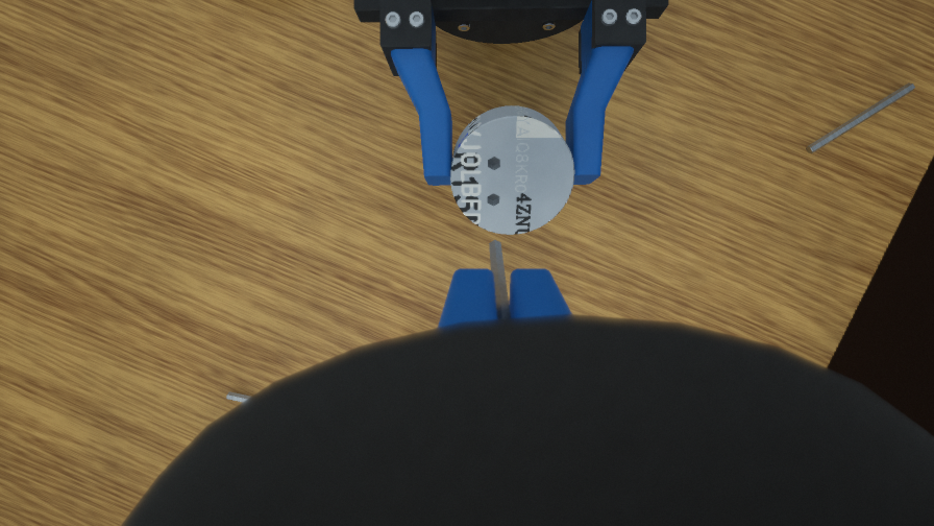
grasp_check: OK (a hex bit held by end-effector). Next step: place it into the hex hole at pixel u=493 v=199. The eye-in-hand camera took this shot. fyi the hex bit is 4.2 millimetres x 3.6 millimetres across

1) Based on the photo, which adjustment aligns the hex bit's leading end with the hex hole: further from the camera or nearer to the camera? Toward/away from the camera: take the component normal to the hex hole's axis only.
Nearer
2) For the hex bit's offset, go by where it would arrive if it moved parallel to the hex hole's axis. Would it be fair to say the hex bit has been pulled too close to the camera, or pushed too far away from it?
pushed
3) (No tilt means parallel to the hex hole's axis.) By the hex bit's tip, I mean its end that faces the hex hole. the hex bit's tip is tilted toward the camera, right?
no
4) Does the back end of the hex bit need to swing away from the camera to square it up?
Yes
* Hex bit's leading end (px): x=495, y=245
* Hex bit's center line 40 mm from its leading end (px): x=501, y=310
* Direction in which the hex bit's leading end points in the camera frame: [0.02, -0.41, 0.91]
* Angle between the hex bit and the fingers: 0°
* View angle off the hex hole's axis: 23°
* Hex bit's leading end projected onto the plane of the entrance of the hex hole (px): x=492, y=212
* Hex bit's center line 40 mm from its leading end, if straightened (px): x=501, y=325
